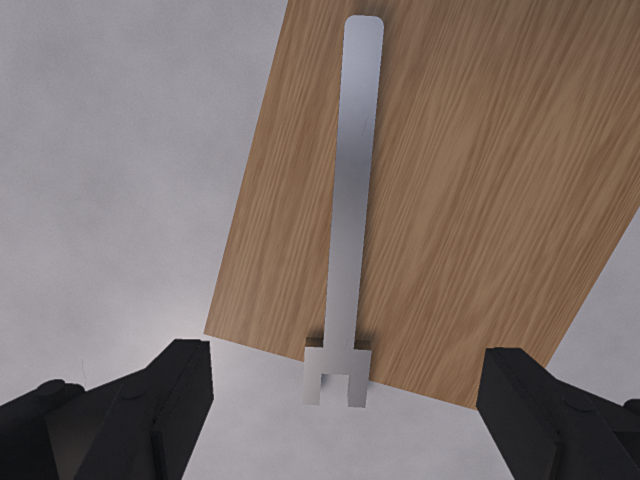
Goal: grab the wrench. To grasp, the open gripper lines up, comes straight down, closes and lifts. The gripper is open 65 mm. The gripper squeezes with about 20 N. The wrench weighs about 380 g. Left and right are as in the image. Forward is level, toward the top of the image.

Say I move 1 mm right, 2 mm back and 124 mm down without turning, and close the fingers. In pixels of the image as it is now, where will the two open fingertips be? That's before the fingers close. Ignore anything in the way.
(277, 234) and (394, 237)

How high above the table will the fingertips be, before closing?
5 mm

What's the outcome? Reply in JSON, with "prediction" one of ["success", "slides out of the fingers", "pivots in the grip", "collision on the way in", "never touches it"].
{"prediction": "success"}
